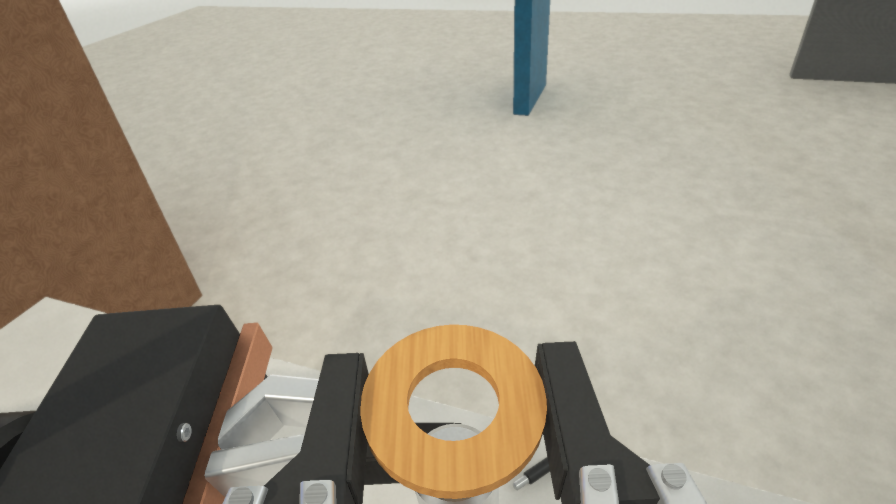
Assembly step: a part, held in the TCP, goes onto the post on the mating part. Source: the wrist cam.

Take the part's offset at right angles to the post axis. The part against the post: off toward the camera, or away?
away

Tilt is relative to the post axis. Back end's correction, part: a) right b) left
b

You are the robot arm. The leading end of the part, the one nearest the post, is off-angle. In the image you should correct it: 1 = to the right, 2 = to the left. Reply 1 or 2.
1

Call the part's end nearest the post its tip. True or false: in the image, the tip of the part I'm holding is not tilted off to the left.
False
